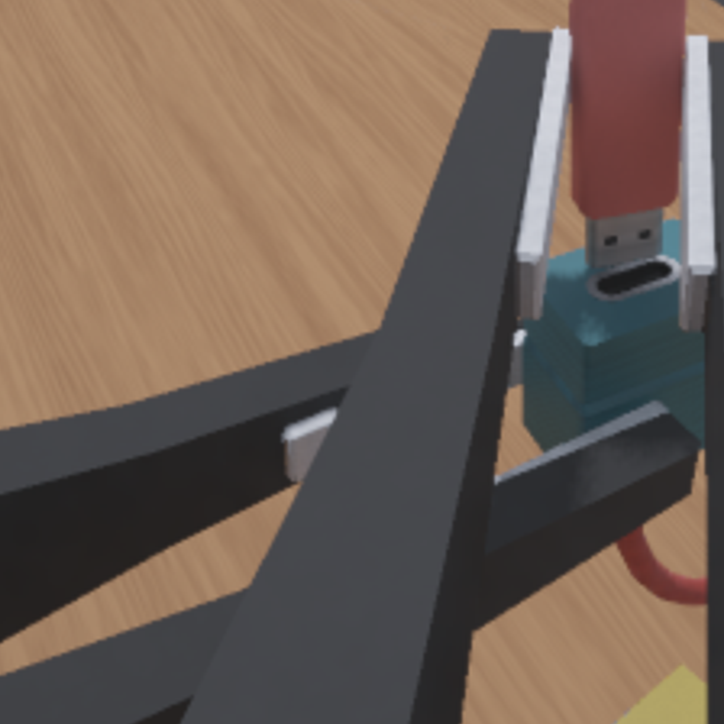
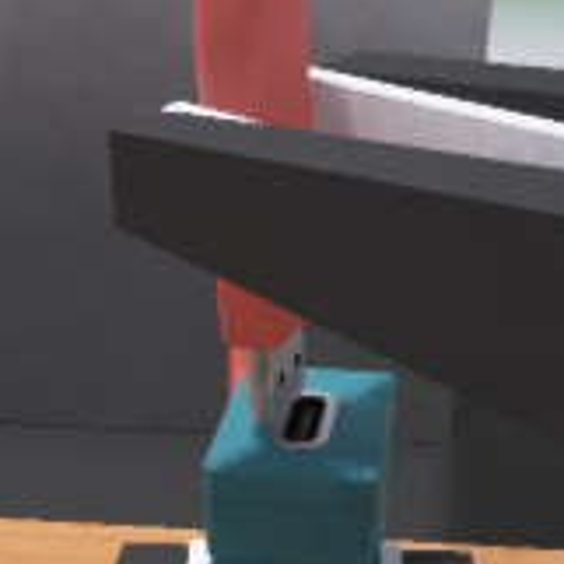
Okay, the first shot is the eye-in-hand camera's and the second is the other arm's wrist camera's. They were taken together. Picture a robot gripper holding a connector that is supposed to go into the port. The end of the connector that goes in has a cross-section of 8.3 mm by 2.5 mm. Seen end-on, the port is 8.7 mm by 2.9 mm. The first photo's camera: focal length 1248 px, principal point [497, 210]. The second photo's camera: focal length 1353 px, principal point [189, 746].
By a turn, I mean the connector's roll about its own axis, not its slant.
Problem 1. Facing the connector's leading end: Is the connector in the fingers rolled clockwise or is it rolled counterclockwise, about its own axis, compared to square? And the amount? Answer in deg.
21° clockwise
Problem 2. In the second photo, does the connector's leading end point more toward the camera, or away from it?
away
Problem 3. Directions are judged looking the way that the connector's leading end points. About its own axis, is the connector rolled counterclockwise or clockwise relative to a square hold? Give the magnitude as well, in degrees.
21° counterclockwise
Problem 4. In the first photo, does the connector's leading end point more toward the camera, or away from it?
away
